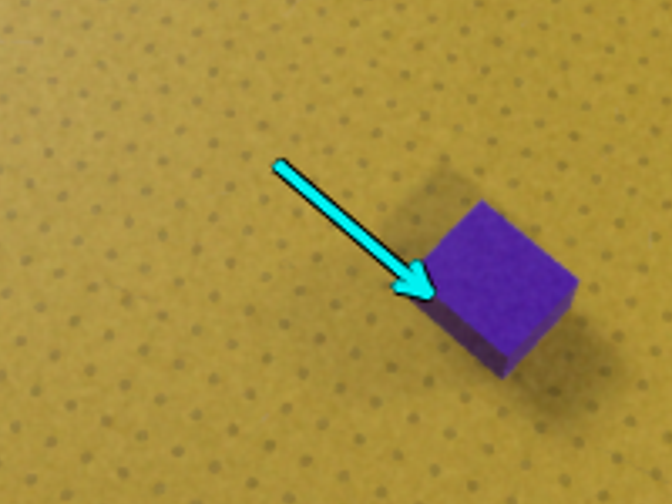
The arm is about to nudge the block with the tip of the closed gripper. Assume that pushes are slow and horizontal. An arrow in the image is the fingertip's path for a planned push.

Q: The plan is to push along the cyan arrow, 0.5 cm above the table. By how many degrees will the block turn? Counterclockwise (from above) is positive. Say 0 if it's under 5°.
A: 28
